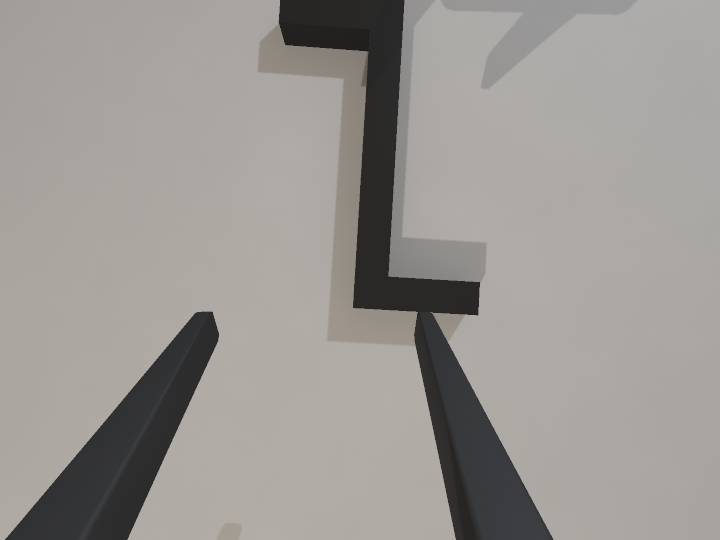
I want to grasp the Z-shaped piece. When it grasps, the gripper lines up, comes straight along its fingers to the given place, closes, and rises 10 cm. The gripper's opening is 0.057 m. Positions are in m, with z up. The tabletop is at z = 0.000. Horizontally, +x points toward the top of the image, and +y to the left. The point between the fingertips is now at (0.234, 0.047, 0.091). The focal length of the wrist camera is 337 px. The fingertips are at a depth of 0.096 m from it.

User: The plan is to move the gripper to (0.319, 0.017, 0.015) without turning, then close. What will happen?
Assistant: It's held firmly, and lifts cleanly.

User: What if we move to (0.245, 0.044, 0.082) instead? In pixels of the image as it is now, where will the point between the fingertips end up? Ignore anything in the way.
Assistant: (329, 283)

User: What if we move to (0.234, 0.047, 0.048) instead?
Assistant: (327, 309)

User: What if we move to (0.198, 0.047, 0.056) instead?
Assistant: (325, 403)

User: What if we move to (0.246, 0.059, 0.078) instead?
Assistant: (286, 280)
